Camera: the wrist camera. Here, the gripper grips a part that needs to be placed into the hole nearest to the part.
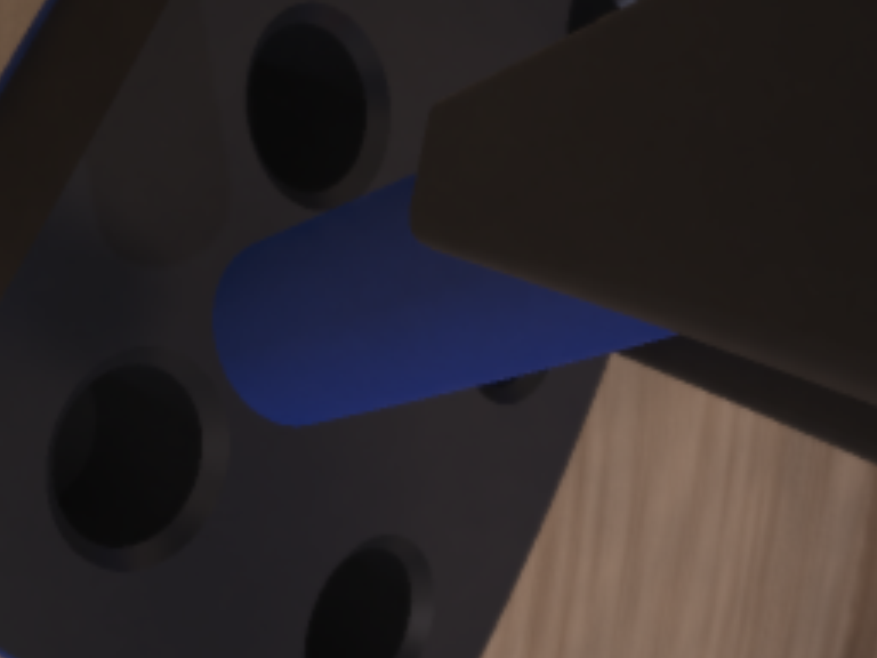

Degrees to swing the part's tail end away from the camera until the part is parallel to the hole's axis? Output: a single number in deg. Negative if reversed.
7

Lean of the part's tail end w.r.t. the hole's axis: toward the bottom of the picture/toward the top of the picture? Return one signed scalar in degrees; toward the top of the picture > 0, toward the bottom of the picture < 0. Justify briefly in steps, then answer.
Tip at (288, 331)
20 mm back along its center line: (452, 277)
If it were straight, that would be at (467, 352)
The difference has a component of 69.6 px toward the top of the picture
At about 13.58 px/mm, that's 69.6 / 13.58 = 5.1 mm
Its tail end leans asin(5.1 / 20) = 15° that way, so its tip points toward the bottom of the picture
Answer: 15

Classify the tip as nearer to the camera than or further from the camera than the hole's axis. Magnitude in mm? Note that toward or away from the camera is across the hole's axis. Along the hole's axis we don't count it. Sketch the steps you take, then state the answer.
Tip at (288, 331), hole at (142, 460)
Gap along the axis ≈ 14.7 mm
Pushed straight in, it lands at (183, 319)
Its miss has a component of 12.6 px further from the camera
Scale that way ≈ 8.19 px/mm
Offset = 12.6 / 8.19 = 1.5 mm
Answer: 1.5 mm further

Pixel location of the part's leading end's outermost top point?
(290, 241)

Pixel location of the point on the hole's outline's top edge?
(161, 367)

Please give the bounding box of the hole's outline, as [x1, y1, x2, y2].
[63, 366, 214, 552]

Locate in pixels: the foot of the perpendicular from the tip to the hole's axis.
(243, 488)

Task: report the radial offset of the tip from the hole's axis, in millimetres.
13.9
